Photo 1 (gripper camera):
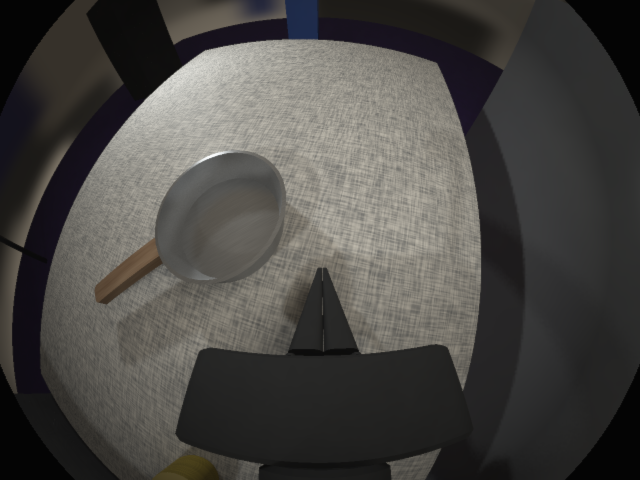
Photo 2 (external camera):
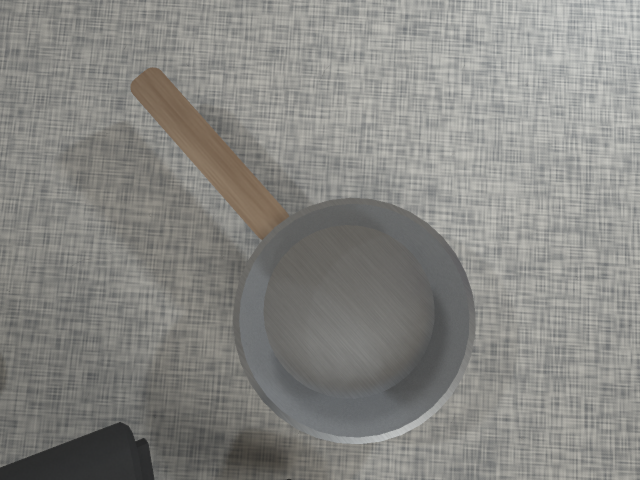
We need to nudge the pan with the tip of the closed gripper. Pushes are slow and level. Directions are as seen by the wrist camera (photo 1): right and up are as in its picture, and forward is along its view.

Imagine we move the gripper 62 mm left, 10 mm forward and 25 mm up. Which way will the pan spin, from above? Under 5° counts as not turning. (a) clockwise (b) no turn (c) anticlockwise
b
